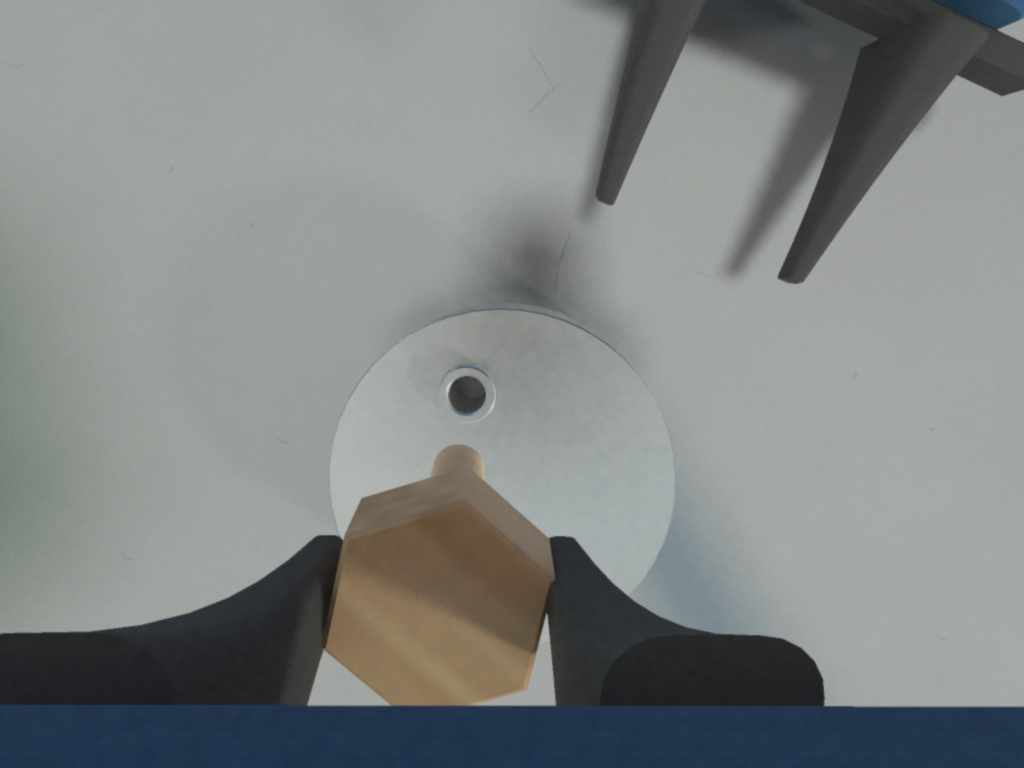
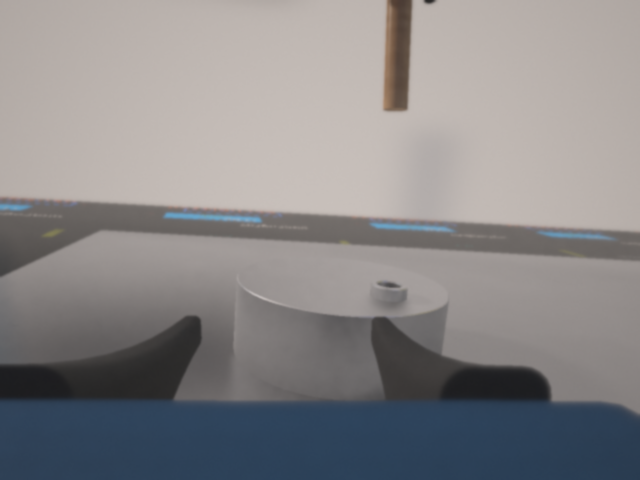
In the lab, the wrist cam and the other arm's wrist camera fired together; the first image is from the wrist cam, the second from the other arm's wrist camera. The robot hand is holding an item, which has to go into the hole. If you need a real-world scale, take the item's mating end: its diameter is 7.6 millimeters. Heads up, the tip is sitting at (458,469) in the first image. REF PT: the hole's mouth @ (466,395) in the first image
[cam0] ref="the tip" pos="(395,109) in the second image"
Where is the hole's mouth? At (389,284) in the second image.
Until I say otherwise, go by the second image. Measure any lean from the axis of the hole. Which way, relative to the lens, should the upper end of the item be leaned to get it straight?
Toward the lens
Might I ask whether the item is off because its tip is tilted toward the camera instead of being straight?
Yes
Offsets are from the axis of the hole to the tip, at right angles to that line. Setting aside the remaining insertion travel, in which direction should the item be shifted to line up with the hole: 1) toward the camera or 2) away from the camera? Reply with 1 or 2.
1
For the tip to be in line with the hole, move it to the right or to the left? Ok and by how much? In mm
4.0 mm right
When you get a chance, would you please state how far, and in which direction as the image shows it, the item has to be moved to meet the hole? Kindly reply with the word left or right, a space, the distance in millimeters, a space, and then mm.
right 4.0 mm
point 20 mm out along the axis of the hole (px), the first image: (458,410)
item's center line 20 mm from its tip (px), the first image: (451,515)
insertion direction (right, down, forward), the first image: [0.03, -0.13, 0.99]
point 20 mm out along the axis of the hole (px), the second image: (396,223)
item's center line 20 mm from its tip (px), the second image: (398,41)
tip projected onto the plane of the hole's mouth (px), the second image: (377,281)
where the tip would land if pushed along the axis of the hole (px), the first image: (480,409)
